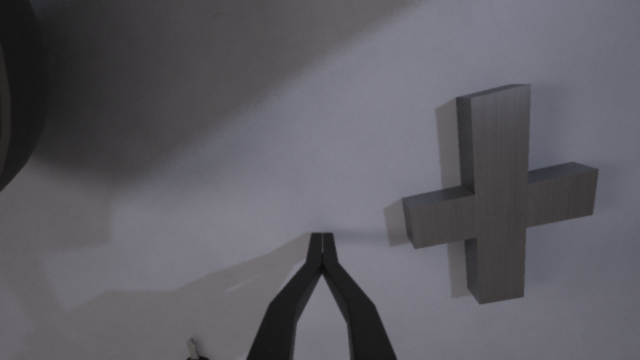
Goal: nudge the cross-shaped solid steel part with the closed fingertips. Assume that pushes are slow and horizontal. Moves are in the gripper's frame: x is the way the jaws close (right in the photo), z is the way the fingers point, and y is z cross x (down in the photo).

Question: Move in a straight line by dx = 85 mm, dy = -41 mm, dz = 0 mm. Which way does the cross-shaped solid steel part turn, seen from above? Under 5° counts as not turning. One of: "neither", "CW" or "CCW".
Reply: CW
